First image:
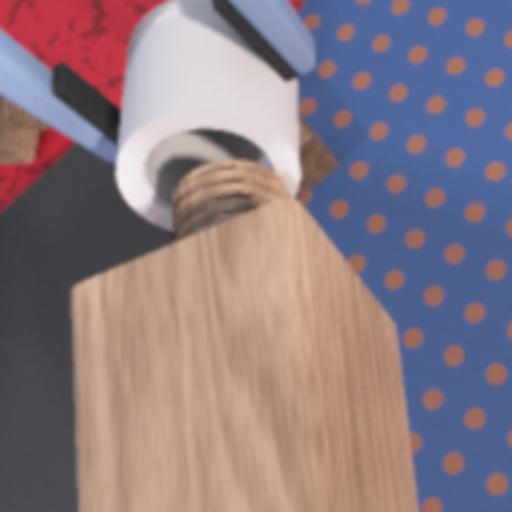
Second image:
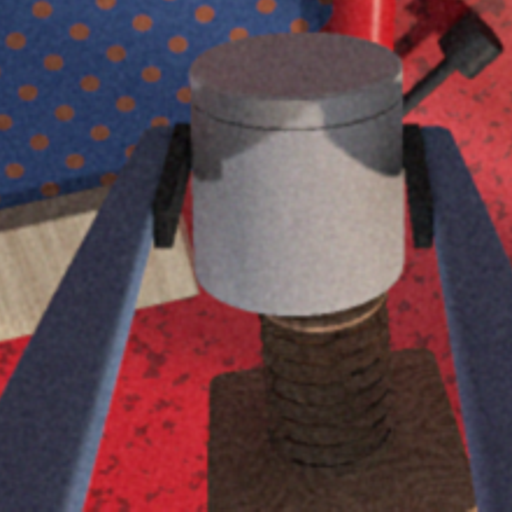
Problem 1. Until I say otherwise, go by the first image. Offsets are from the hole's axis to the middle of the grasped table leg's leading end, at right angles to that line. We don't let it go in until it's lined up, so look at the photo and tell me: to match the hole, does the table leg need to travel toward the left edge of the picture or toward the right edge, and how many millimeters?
Toward the left edge, 3 mm

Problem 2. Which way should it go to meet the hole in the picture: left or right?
Left

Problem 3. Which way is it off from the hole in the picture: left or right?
Right

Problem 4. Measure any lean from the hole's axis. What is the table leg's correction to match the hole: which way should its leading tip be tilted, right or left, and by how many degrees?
Right, 4 degrees

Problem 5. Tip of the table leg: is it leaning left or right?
Left.
